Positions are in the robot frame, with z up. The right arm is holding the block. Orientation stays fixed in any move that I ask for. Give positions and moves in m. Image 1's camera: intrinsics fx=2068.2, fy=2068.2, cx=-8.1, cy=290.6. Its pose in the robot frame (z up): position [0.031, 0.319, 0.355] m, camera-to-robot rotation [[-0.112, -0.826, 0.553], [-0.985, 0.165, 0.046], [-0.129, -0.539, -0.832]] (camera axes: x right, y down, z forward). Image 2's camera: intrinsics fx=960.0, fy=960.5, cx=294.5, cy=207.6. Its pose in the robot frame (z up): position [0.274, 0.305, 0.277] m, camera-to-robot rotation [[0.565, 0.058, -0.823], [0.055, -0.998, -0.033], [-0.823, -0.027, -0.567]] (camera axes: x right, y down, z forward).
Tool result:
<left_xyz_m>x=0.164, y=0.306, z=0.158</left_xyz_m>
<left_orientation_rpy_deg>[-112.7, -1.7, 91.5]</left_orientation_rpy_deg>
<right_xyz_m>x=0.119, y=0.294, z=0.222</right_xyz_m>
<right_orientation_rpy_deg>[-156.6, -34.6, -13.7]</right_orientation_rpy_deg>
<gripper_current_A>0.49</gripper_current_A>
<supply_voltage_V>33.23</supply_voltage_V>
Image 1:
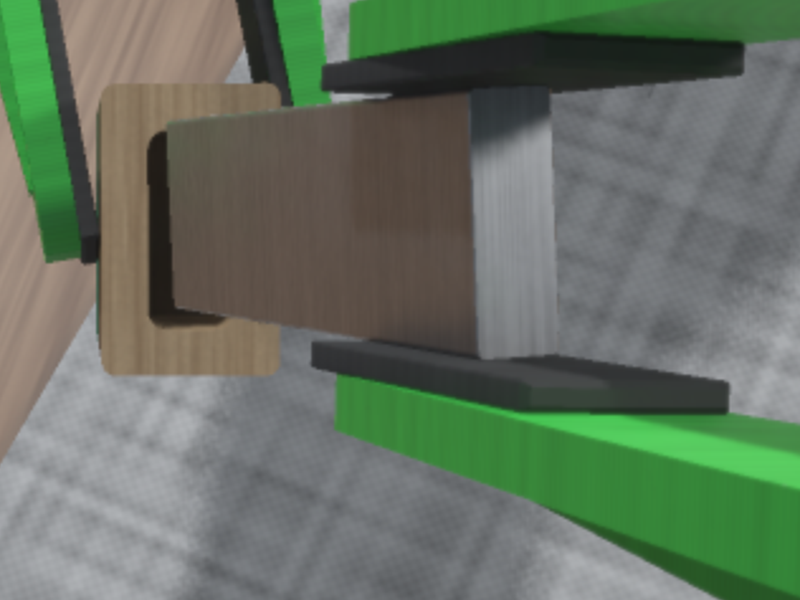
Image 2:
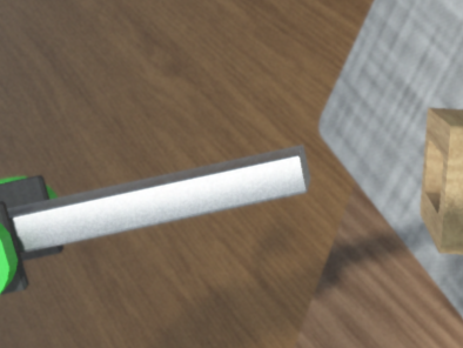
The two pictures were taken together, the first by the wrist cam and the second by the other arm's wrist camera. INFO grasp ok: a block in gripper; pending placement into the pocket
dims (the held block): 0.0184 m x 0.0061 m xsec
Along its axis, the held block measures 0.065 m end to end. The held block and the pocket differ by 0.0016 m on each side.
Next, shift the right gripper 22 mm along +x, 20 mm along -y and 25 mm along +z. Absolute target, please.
x=0.141, y=0.274, z=0.247
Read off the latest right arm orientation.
[-156.6, -34.6, -13.7]
